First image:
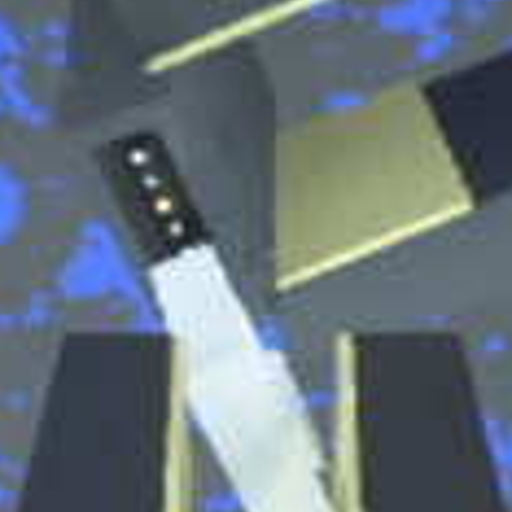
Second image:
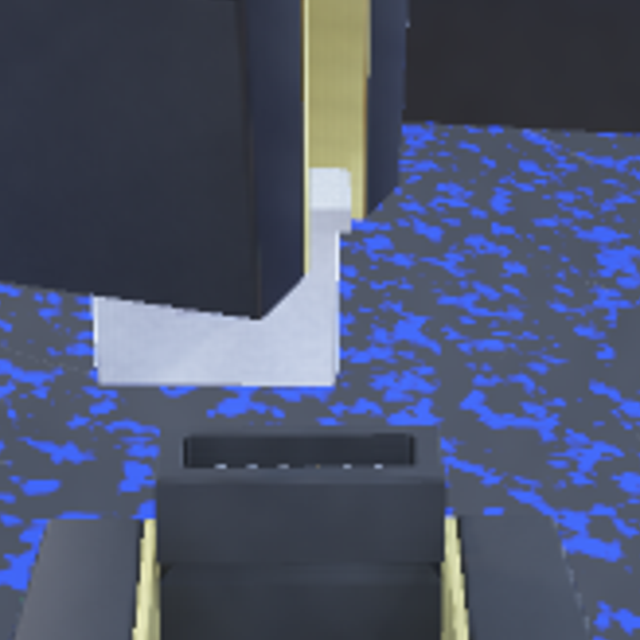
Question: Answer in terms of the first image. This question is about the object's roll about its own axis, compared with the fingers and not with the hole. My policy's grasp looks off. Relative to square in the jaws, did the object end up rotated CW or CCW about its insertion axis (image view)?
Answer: CCW

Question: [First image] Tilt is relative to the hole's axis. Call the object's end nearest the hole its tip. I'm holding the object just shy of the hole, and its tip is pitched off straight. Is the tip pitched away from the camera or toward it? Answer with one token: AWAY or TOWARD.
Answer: AWAY

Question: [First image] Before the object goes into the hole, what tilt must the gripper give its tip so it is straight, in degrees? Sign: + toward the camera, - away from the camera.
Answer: +6°

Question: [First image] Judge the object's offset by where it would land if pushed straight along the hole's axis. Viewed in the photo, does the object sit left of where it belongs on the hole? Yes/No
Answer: No

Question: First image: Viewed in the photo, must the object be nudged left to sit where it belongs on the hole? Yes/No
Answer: Yes

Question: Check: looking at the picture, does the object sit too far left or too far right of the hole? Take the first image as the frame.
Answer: Too far right

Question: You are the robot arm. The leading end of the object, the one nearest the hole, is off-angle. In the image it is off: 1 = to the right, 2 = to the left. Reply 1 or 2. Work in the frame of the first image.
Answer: 2

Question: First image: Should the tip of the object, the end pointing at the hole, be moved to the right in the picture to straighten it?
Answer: Yes

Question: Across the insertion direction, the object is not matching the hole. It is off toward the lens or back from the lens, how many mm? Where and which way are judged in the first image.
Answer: Back from the lens, 5 mm.

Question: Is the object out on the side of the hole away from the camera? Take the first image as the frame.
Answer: Yes

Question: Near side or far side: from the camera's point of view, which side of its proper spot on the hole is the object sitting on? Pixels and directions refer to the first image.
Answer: Far side
